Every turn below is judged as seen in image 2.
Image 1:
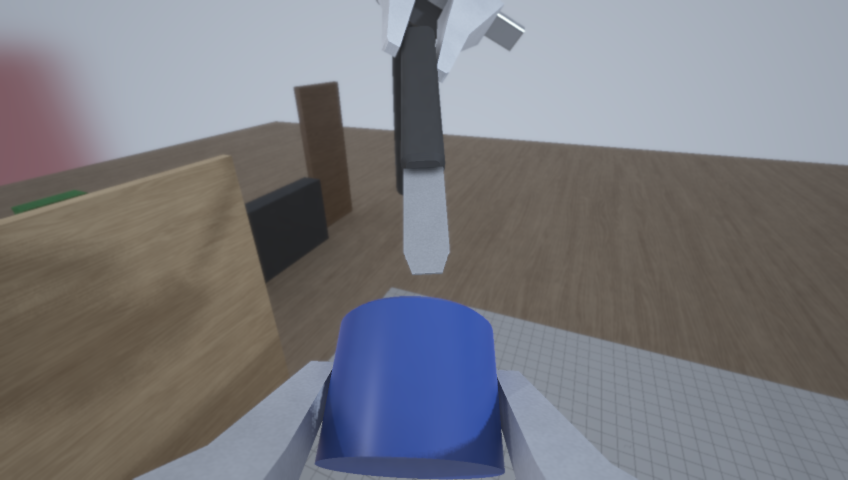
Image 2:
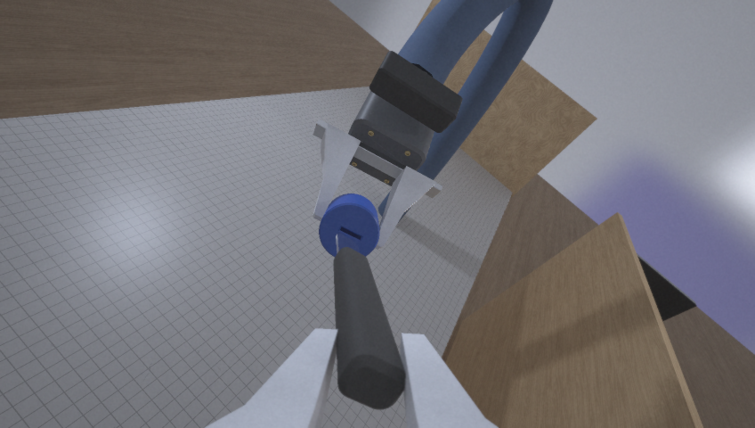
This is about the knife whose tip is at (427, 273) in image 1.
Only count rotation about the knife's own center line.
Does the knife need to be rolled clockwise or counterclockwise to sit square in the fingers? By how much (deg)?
Counterclockwise, 29 degrees
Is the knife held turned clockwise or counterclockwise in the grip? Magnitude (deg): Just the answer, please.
Clockwise, 29 degrees
